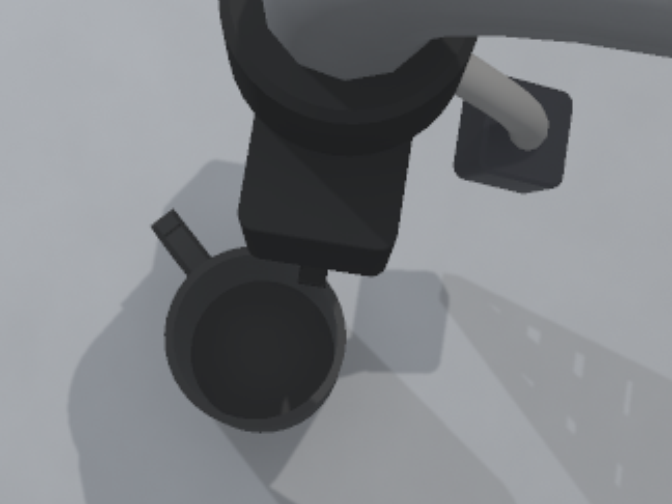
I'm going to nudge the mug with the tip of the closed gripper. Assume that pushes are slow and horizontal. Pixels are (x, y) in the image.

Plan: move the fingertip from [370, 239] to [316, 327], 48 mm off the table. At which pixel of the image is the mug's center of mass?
[250, 334]

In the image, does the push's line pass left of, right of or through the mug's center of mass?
Right of it

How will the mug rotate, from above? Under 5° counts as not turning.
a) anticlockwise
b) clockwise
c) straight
b
